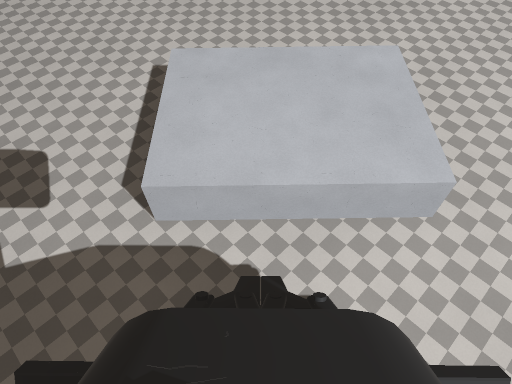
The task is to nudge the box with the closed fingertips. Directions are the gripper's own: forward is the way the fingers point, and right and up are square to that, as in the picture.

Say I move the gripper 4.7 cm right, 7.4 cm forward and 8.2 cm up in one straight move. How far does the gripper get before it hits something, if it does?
About 4.3 cm
